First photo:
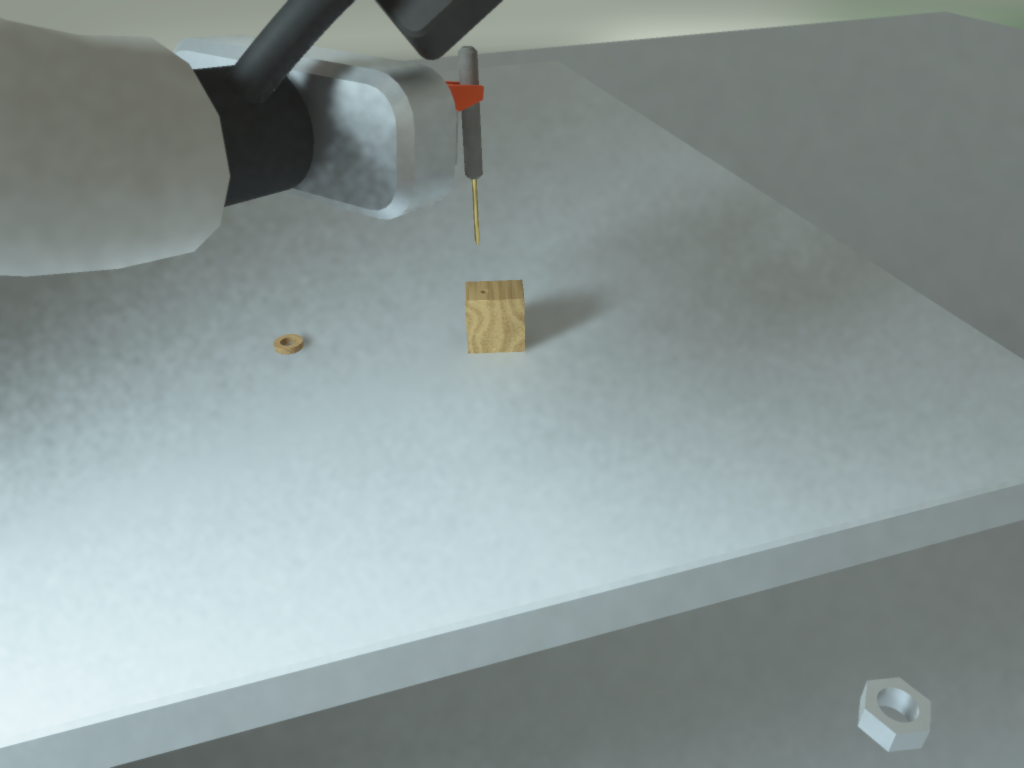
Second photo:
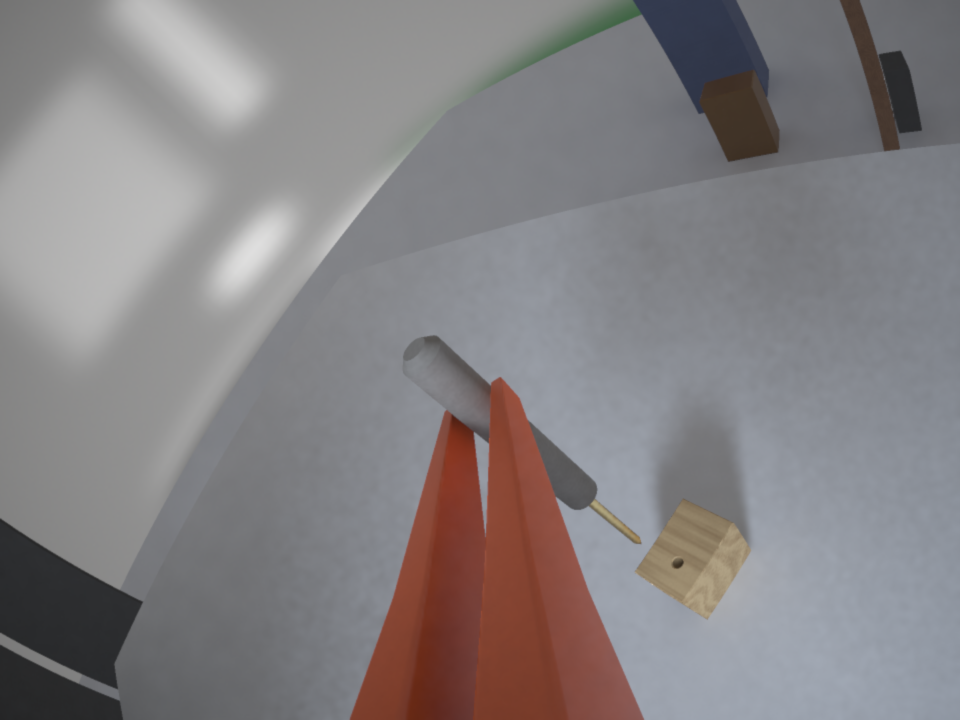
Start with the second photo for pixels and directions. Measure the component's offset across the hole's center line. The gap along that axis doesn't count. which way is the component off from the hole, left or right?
left
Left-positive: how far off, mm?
4 mm
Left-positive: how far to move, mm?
-4 mm
